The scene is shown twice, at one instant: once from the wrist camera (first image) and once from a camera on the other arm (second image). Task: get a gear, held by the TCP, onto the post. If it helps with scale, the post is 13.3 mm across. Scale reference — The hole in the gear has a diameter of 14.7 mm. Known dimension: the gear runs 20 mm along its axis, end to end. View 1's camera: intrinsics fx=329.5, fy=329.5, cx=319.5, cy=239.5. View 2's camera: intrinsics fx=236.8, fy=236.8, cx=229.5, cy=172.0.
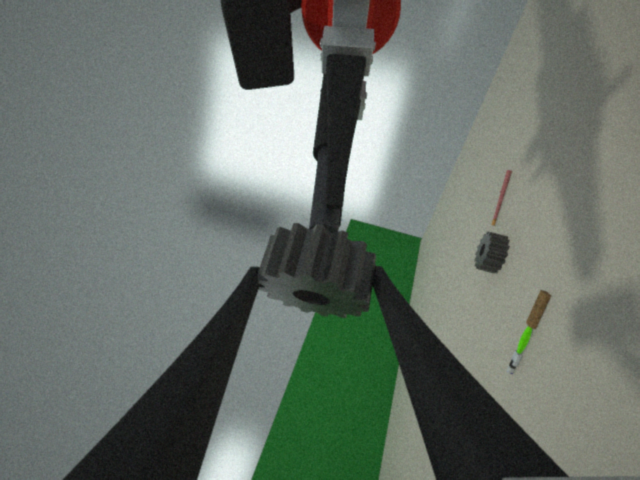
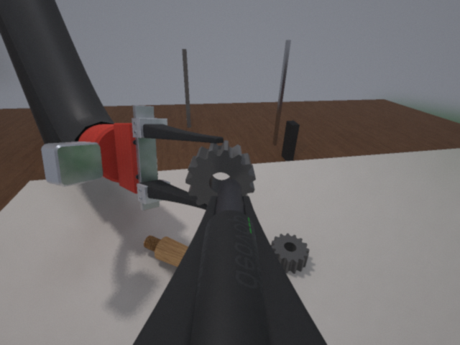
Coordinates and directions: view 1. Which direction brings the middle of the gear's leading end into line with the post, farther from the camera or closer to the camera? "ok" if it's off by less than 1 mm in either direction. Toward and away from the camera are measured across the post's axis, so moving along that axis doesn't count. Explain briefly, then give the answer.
View 1: leading end at [322, 252], post at [323, 232]
View 2: leading end at [220, 183], post at [230, 189]
Let g be the gap along the axis, d the offset away from view 1's camera, and s the offset to the right in view 1
s ≈ 0.4 mm
In view 1 it looks 8.5 mm out along the axis: 0.87 g + 0.49 d = 8.5
In view 2 it looks -5.9 mm across the axis (right is positive): 1.0 d + 0.03 s = -5.9
Solving: g = 13.1 mm, d = -5.9 mm
Final answer: Farther
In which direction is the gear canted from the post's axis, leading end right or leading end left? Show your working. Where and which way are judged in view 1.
Leading end at [322, 252]
10 mm back along its center line: [316, 275]
If it were straight, that would be at [320, 275]
The difference has a component of 3.3 px left
At about 2.53 px/mm, that's 3.3 / 2.53 = 1.3 mm
Its tail end leans asin(1.3 / 10) = 7° that way, so its leading end points right
Final answer: Right
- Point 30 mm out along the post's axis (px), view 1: [317, 297]
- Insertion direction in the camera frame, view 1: [0.09, -0.88, 0.47]
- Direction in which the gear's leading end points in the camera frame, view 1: [0.22, -0.86, 0.47]
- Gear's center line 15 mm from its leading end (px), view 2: [221, 173]
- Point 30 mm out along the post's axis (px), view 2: [230, 174]
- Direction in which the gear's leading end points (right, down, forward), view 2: [0.00, 0.41, -0.91]
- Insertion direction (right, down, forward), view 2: [0.00, 0.29, -0.96]
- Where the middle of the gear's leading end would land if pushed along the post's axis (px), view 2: [219, 190]
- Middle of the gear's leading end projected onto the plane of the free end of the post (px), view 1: [325, 225]
